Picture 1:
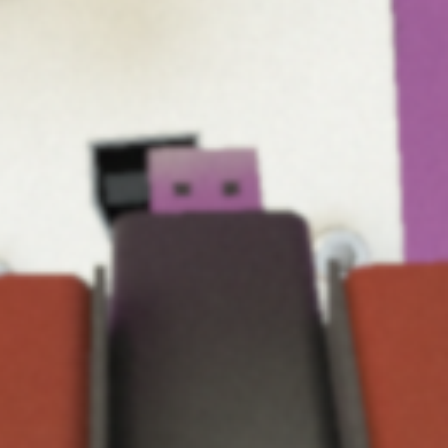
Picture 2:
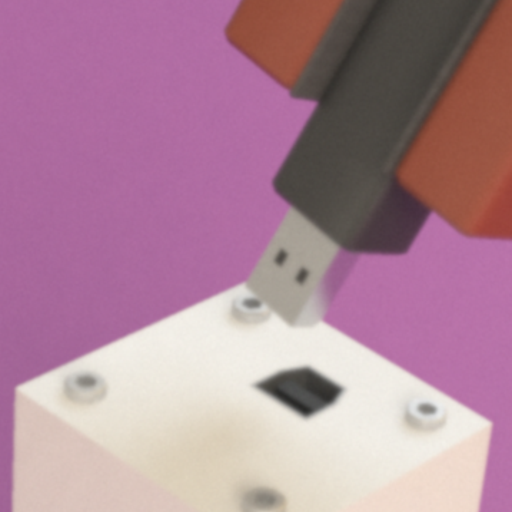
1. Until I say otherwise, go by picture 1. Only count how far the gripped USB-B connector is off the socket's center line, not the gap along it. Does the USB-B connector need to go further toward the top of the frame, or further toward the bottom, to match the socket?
Further toward the bottom
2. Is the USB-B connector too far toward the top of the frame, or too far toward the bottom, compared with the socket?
Too far toward the top
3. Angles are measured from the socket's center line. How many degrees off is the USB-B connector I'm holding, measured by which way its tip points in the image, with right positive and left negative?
9.2°
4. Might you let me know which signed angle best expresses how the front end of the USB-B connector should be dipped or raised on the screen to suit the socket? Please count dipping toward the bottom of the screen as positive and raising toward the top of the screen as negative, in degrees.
+24.2°
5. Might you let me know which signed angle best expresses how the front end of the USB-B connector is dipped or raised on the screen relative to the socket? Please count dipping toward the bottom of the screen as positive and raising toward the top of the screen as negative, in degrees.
-24.2°
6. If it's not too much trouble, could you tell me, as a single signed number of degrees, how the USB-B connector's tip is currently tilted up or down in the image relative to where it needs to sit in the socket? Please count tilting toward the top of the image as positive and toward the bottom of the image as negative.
+24.2°
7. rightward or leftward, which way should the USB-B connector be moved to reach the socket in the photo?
leftward
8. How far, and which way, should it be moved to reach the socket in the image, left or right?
2 mm left
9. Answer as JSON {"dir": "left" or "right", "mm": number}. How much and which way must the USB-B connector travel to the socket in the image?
{"dir": "left", "mm": 2}
